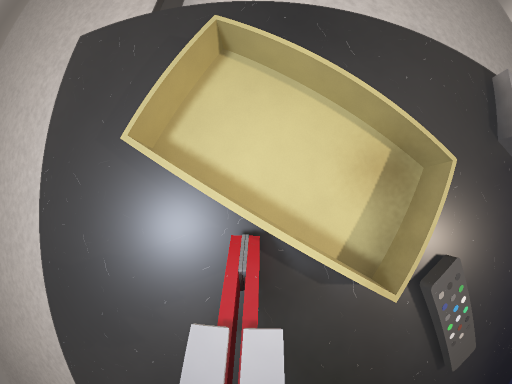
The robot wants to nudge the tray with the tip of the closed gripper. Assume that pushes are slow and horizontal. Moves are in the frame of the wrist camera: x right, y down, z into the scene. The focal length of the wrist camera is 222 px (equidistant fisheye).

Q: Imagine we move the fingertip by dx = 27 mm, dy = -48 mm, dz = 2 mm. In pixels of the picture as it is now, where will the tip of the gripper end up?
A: (286, 172)

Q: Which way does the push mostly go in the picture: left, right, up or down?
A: up

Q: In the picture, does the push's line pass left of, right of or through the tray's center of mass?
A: Through it

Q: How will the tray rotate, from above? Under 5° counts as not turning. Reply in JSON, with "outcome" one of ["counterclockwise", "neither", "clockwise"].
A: {"outcome": "neither"}

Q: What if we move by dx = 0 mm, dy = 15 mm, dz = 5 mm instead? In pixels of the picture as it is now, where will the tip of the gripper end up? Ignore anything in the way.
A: (246, 264)

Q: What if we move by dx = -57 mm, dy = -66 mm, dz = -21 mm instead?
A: (151, 141)

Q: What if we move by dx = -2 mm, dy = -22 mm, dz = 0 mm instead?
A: (243, 213)

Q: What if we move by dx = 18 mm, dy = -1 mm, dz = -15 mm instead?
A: (275, 249)
